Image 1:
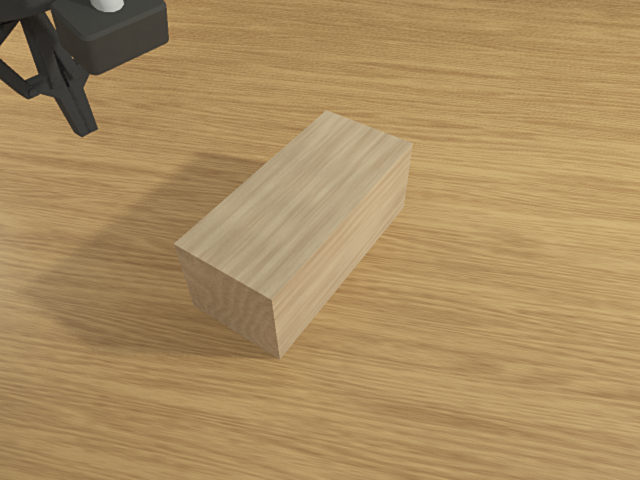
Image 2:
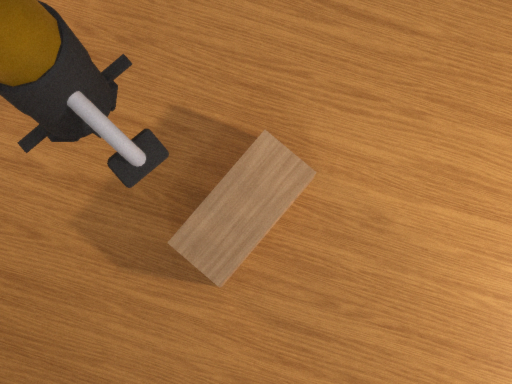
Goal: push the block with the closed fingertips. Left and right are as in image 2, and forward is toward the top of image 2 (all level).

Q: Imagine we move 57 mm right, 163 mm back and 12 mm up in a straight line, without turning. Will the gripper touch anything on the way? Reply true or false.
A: false
